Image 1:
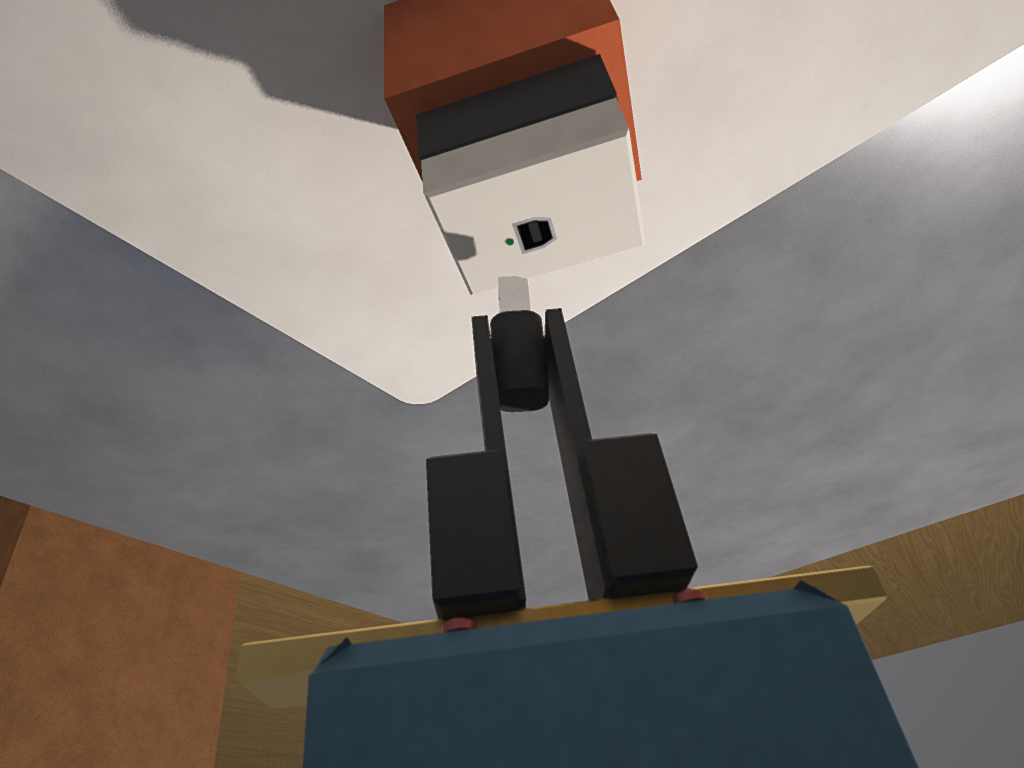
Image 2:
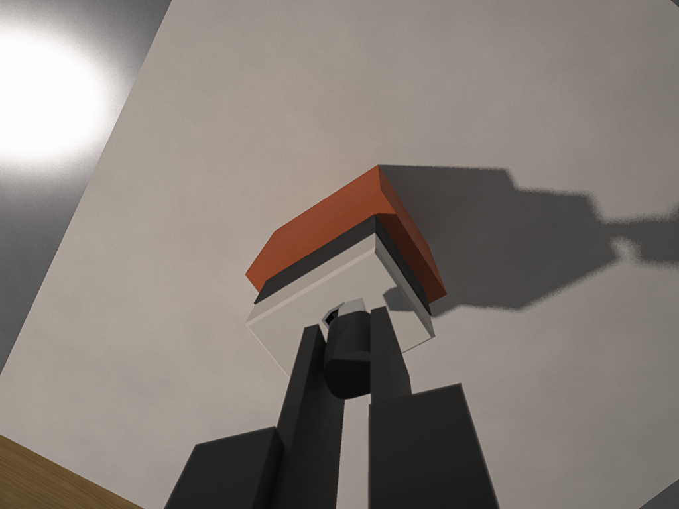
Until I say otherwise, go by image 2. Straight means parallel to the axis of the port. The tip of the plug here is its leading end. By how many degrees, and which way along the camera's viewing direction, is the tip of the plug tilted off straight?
5.9° away from the camera
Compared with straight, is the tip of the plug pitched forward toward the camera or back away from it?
The tip is pitched back away from the camera.
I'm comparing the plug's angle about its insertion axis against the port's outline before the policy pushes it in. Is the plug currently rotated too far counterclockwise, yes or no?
No.
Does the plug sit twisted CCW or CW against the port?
It sits twisted 14.8° CW.
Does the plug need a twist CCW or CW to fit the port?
It needs a 14.8° twist CCW.
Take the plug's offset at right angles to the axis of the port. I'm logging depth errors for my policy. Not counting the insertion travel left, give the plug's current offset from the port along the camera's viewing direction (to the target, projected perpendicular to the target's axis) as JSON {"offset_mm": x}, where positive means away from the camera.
{"offset_mm": -9.3}
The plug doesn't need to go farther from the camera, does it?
Yes, it does.
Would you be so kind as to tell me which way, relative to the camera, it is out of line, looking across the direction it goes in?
Toward the camera
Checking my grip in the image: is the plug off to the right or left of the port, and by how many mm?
Right, 3.8 mm
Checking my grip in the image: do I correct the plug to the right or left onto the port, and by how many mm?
Left, 3.8 mm
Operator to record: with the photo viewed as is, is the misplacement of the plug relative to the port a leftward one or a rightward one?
Rightward
